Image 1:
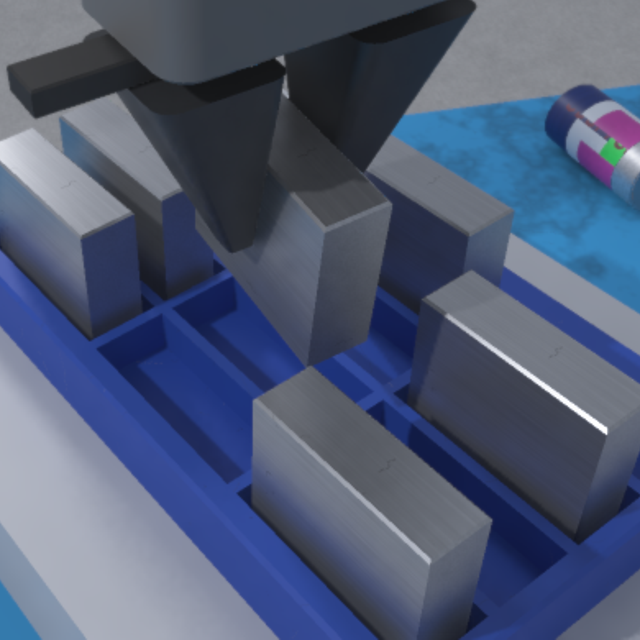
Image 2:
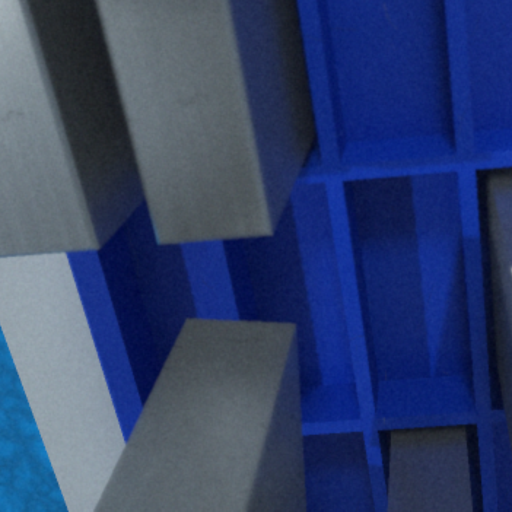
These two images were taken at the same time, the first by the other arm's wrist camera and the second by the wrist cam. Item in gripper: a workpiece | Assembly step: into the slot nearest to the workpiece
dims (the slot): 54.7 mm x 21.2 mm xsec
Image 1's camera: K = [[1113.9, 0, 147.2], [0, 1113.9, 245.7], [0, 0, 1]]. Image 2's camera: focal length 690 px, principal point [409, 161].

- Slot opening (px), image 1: [268, 347]
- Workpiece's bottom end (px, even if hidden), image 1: [276, 283]
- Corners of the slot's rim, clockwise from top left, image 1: [171, 308], [233, 275], [374, 391], [308, 433]
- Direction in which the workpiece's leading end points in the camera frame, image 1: [0.02, 0.69, 0.73]
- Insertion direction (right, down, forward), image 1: [0.06, 0.76, 0.65]
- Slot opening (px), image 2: [291, 313]
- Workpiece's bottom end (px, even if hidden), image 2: [254, 435]
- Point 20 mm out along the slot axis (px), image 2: [271, 379]
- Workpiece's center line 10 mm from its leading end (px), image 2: [239, 489]
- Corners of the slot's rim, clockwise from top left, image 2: [211, 191], [325, 182], [361, 419], [262, 426]
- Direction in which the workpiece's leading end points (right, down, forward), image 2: [0.04, -0.46, 0.89]
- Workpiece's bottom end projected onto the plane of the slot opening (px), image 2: [284, 336]
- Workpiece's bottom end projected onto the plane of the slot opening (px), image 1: [274, 363]

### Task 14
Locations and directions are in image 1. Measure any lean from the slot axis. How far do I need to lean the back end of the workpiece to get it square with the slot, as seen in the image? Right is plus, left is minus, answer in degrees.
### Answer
-2°

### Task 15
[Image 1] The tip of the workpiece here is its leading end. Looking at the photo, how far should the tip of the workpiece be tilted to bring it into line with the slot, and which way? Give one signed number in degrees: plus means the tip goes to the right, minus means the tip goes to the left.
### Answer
2°

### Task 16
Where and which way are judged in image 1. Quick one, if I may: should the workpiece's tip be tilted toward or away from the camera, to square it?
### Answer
Toward

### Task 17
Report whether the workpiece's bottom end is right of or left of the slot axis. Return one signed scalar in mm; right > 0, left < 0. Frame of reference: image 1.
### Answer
1.7

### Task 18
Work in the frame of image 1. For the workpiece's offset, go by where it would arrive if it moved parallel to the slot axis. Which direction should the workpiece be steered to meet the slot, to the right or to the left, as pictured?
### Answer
It should be steered to the left.

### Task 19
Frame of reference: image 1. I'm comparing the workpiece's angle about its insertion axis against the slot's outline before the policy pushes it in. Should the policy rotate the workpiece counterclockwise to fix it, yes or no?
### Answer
Yes.

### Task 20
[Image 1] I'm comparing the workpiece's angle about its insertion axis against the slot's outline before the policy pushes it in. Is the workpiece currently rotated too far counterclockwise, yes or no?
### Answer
No.

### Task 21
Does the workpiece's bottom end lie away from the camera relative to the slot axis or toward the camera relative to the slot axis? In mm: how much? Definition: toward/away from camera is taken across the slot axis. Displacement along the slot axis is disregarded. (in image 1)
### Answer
Toward, 5.4 mm

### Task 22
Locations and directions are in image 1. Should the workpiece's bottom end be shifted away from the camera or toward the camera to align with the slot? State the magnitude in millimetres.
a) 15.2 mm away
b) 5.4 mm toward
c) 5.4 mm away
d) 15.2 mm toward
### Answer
c
